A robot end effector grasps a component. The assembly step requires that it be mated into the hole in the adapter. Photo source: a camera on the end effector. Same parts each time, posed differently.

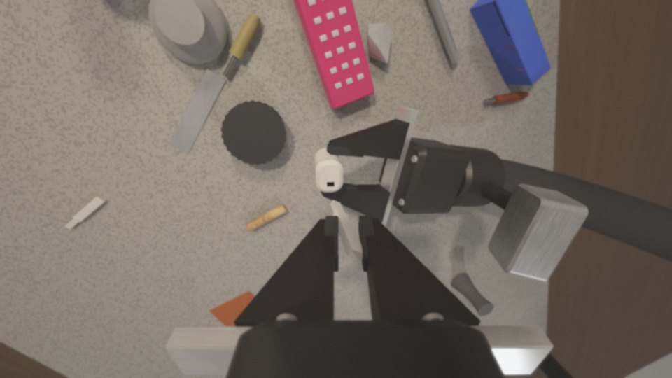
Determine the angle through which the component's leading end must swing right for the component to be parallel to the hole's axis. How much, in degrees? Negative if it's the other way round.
6
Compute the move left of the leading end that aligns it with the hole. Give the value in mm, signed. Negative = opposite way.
0.5
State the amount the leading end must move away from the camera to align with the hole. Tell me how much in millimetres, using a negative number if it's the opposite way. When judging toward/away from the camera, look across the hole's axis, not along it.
1.4
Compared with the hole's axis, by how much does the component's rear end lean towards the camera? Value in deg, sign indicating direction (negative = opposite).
-1
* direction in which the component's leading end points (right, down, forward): [-0.20, -0.43, 0.88]

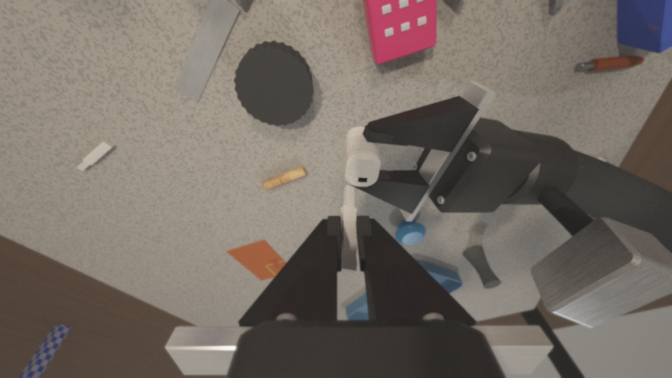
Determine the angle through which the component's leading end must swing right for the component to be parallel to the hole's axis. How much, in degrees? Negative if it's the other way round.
-3
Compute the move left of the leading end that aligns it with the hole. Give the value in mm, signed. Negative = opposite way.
-7.4
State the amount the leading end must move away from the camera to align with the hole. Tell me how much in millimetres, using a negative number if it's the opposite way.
0.9
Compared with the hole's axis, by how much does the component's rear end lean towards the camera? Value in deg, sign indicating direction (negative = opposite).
-14
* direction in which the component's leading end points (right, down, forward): [0.04, -0.83, 0.56]

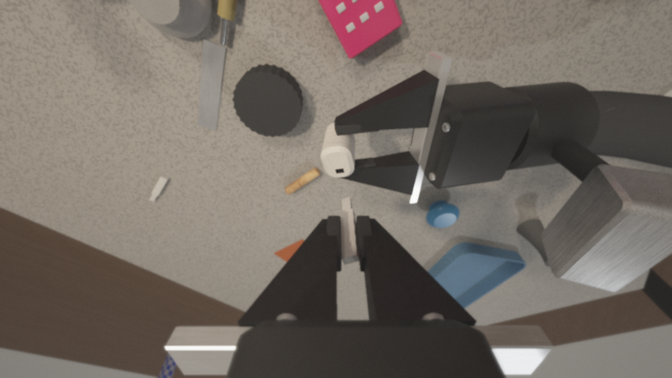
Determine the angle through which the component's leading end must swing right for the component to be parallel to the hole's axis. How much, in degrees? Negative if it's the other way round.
4
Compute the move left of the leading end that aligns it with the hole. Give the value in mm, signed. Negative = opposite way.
5.4
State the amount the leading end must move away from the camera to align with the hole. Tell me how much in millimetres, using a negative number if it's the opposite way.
-4.9
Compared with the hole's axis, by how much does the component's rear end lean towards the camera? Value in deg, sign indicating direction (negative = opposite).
13
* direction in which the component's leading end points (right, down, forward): [0.00, -0.52, 0.86]

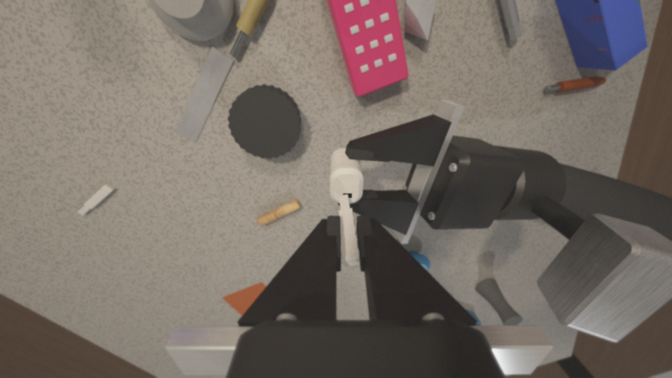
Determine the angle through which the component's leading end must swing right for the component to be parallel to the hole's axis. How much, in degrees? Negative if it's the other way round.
3
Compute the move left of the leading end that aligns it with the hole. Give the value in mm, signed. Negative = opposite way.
-2.0
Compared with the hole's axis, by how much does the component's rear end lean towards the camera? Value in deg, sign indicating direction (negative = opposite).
-5
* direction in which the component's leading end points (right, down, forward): [-0.05, -0.59, 0.81]

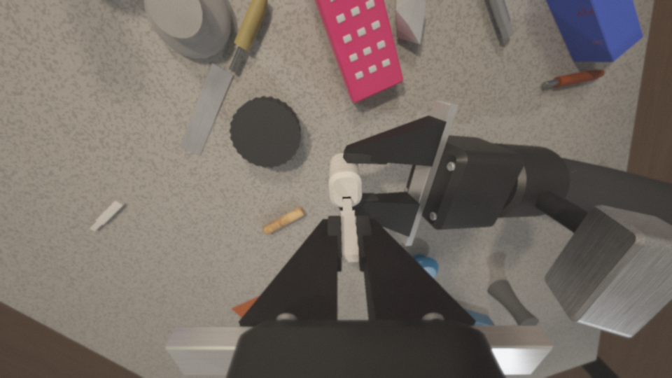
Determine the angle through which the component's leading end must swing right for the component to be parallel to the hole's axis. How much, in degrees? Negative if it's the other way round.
0
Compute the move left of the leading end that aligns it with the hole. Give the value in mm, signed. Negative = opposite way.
0.0
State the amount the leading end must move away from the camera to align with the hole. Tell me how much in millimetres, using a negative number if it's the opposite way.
0.0
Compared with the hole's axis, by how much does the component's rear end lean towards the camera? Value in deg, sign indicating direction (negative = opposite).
0
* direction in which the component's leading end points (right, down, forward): [0.01, -0.49, 0.87]

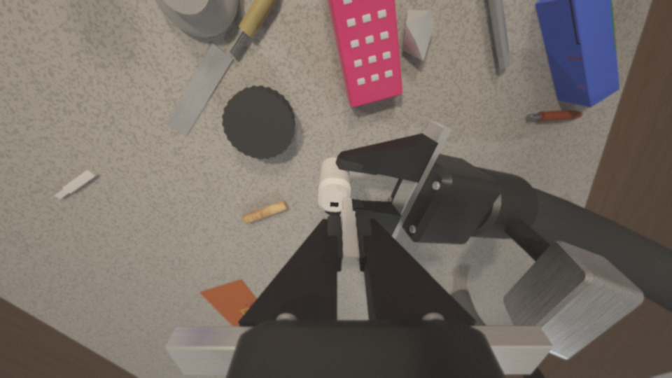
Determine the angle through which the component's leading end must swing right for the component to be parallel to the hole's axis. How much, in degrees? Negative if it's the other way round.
0
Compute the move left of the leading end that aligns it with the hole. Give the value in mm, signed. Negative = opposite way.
7.0
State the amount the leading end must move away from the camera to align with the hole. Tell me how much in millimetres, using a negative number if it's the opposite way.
4.9
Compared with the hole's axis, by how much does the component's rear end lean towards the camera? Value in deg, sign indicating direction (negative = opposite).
0
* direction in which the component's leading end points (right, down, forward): [0.00, -0.52, 0.86]

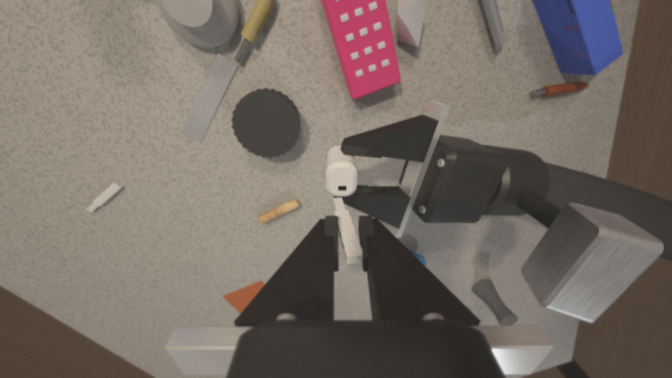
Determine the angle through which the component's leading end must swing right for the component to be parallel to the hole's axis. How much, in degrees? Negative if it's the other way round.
9
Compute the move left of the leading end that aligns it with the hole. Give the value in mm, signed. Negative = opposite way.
-2.9
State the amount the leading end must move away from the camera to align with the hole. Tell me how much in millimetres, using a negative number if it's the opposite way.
-0.3
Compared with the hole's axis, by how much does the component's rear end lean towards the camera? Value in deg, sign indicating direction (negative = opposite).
-2
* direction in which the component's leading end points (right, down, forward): [-0.16, -0.51, 0.84]

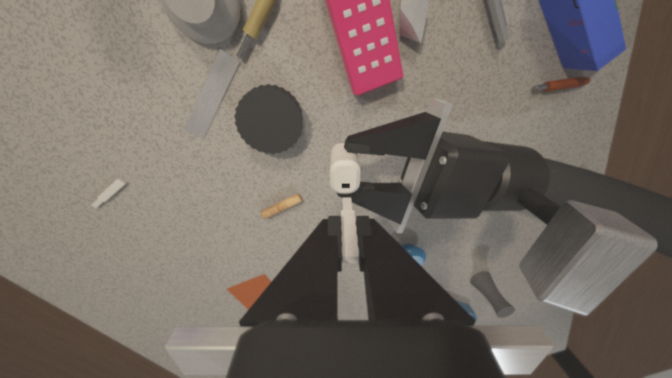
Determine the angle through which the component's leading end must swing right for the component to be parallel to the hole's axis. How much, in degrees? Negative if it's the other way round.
0
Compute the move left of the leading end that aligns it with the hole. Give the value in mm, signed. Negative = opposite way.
0.0
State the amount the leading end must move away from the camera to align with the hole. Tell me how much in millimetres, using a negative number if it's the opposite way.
0.0
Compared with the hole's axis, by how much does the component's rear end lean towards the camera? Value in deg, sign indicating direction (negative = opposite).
0
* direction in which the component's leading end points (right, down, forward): [0.00, -0.52, 0.86]
